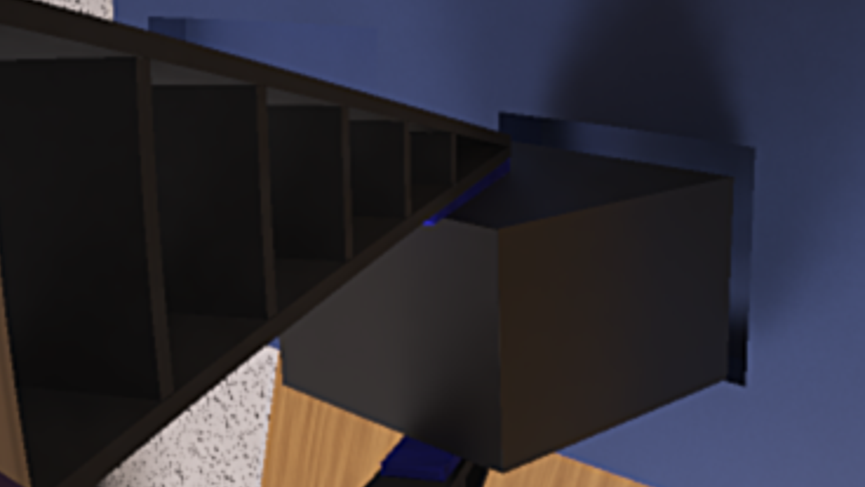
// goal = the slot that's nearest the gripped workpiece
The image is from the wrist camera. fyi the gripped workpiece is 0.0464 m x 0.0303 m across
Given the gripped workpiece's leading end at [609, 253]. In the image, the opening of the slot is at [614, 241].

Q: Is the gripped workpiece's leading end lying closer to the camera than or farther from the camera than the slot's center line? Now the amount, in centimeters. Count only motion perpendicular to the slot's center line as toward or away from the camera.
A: closer, 0.2 cm

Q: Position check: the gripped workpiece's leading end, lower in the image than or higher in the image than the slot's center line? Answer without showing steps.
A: lower

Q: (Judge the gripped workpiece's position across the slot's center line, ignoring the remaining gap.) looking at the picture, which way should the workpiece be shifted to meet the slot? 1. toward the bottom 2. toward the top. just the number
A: 2

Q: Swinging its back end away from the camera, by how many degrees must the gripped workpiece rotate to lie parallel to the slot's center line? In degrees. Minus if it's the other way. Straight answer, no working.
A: 0
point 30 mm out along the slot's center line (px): [476, 278]
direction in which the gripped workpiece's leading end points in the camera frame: [0.58, -0.21, 0.79]
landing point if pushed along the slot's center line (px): [628, 248]
